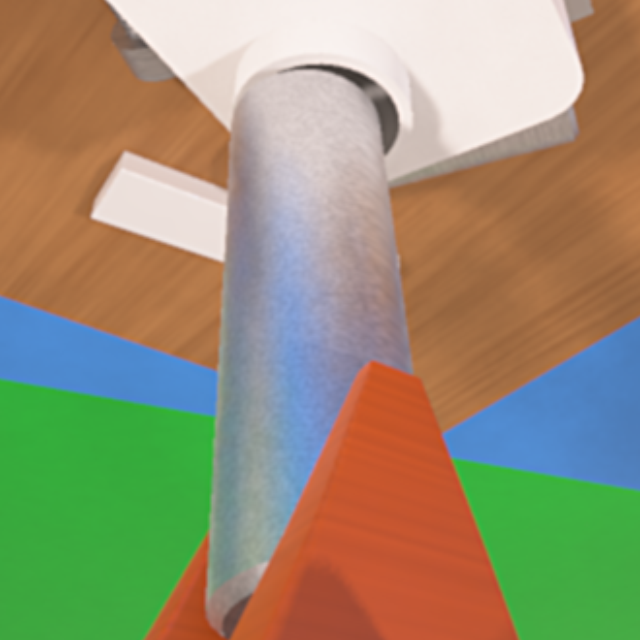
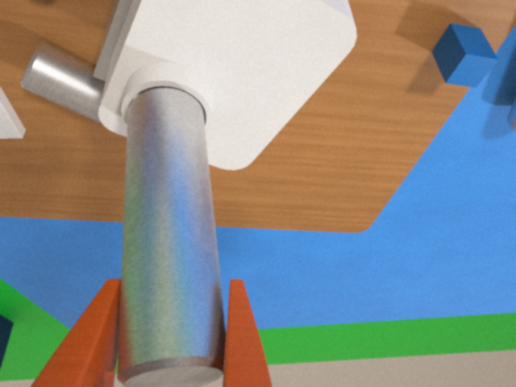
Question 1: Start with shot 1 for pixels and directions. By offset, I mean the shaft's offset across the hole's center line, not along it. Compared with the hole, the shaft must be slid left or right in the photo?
Right
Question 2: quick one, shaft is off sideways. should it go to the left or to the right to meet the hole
to the right
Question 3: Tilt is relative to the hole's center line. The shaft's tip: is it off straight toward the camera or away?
Away, by 5°.
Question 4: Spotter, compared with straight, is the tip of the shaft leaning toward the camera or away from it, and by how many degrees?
Away from the camera, 5°
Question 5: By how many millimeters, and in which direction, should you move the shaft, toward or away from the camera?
2.1 mm away from the camera
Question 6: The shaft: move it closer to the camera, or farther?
Farther
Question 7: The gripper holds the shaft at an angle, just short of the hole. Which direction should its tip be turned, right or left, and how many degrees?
Right, 3 degrees
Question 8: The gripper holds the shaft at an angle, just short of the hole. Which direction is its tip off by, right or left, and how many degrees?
Left, 3 degrees
